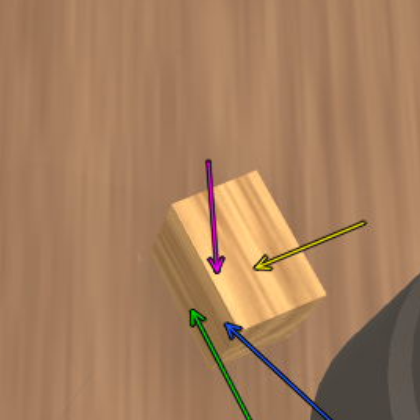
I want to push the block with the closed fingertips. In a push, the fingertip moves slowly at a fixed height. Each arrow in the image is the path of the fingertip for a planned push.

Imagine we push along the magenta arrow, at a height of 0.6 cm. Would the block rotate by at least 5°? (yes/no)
no
